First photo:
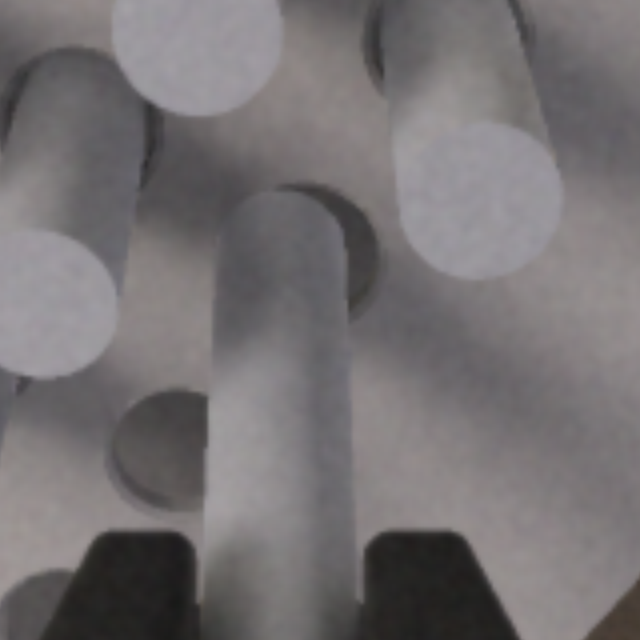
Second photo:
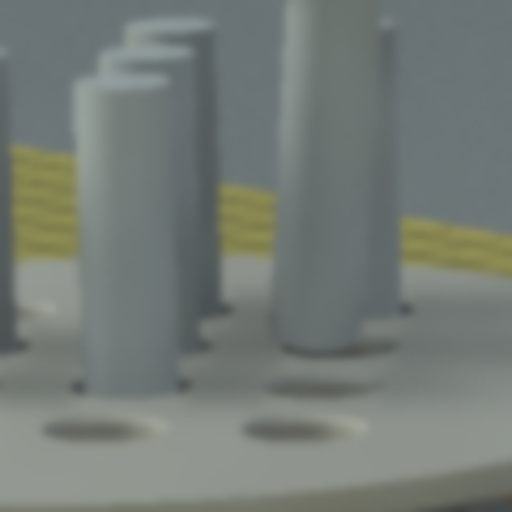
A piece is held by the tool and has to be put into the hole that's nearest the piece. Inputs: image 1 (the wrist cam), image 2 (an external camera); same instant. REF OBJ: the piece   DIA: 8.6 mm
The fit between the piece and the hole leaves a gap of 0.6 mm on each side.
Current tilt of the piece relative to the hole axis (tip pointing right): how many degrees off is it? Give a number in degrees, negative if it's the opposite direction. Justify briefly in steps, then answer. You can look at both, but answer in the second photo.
Tip at (314, 336)
30 mm back along its center line: (333, 24)
If it were straight, that would be at (307, 13)
The difference has a component of 25.4 px right
At about 11.01 px/mm, that's 25.4 / 11.01 = 2.3 mm
Its rear end leans asin(2.3 / 30) = 4° that way, so its tip points left
Answer: -4

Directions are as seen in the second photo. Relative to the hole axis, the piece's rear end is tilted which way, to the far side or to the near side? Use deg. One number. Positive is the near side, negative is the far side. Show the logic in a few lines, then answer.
If it were straight, the piece would be seen about 79° from end-on
It's seen about 70° from end-on
Its rear end leans 79 - 70 = 9° to the near side, so its tip points to the far side
Answer: 9

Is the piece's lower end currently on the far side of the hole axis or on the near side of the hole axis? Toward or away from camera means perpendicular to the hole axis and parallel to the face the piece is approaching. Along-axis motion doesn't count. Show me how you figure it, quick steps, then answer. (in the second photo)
The second photo: tip at (314, 336), hole at (340, 346)
The first photo: tip at (280, 241), hole at (306, 260)
Let g be the gap along the axis, d the offset away from the second photo's camera, and s the offset to the right in the second photo
s ≈ -2.3 mm
In the second photo it looks 0.9 mm out along the axis: 0.98 g + 0.2 d = 0.9
In the first photo it looks -1.3 mm out along the axis: 0.39 g - 0.82 d + 0.42 s = -1.3
Solving: g = 0.8 mm, d = 0.8 mm
Answer: Far side
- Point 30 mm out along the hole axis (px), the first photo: (310, 474)
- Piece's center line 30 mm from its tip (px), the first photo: (280, 531)
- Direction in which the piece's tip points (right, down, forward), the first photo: [0.00, -0.70, 0.71]
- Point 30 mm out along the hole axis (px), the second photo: (333, 22)
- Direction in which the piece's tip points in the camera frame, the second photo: [-0.05, 0.96, 0.26]
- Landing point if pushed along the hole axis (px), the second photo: (315, 345)
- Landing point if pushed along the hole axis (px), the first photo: (280, 236)
